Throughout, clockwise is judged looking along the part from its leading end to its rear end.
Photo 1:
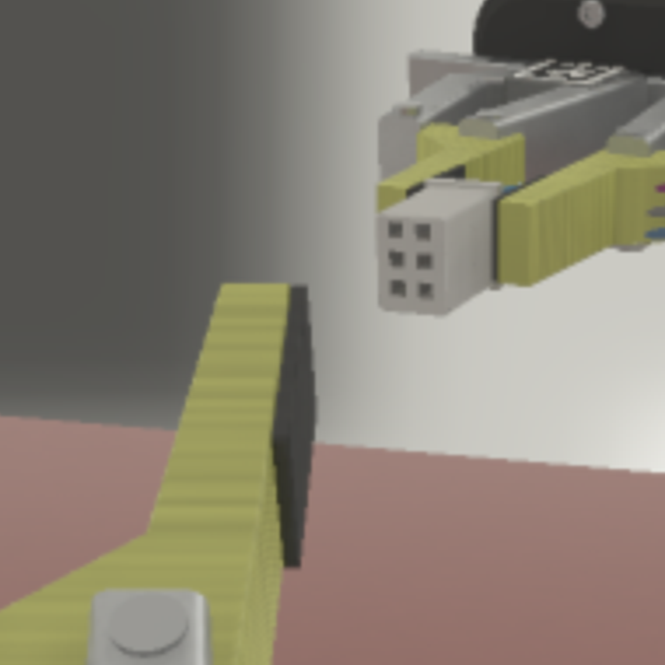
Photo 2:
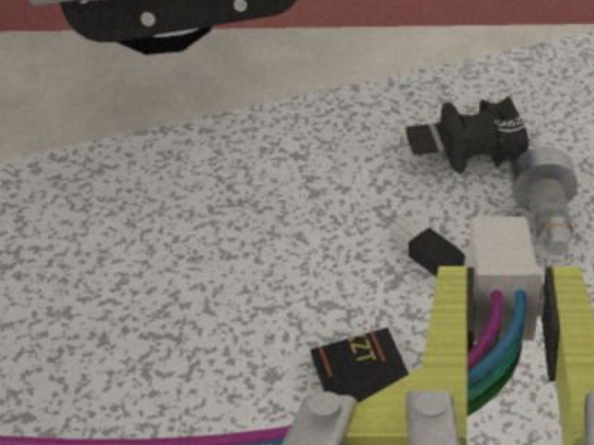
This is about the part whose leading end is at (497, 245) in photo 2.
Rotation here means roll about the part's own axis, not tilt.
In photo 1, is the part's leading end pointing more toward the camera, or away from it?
toward
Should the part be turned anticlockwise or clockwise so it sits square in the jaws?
clockwise
